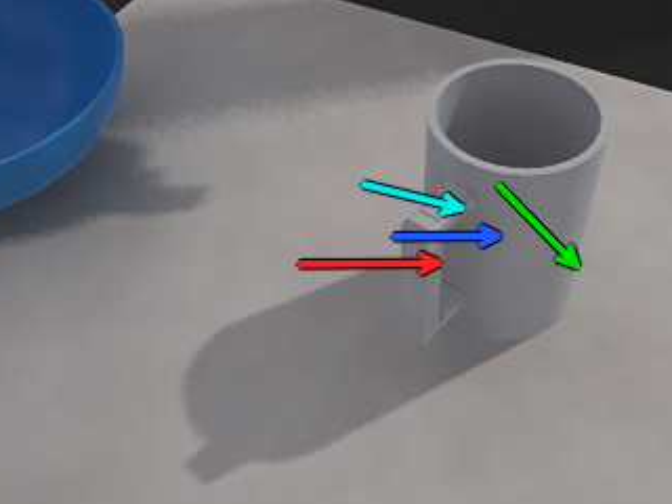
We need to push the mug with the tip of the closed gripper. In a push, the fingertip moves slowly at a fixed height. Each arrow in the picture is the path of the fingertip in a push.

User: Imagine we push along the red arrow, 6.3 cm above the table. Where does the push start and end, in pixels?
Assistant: From (300, 264) to (437, 263)

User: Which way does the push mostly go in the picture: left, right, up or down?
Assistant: right

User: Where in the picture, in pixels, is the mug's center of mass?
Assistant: (496, 223)

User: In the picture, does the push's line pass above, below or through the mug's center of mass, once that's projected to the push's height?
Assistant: Below it

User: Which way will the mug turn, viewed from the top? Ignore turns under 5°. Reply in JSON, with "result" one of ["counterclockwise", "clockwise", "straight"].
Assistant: {"result": "counterclockwise"}
